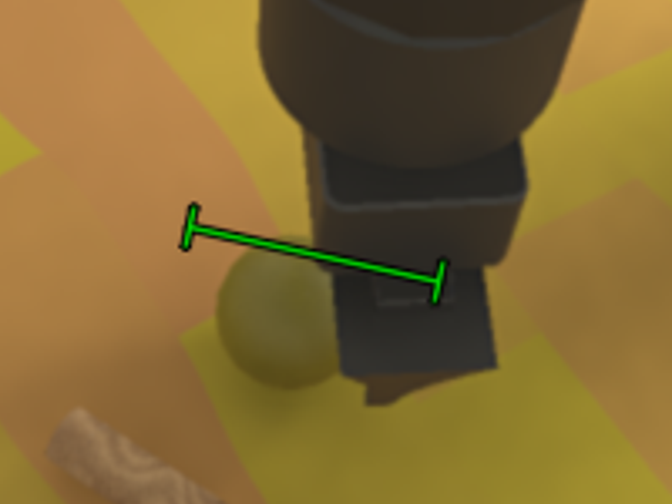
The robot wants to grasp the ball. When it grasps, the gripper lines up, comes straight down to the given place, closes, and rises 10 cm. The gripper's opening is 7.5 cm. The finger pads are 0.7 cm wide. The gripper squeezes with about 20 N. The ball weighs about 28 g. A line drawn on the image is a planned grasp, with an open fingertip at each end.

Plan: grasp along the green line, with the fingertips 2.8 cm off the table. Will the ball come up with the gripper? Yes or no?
No
